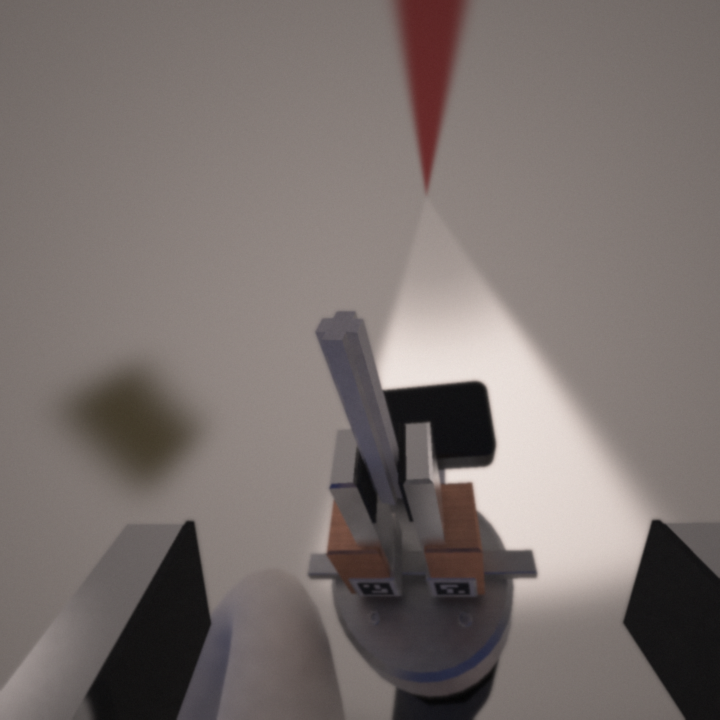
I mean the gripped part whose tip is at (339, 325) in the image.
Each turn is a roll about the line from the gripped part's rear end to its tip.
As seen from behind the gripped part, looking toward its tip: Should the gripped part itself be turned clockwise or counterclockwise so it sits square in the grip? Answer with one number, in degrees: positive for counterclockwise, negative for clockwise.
-12
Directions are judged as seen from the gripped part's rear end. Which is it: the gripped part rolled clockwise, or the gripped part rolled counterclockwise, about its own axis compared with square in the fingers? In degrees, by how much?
Counterclockwise, 12°
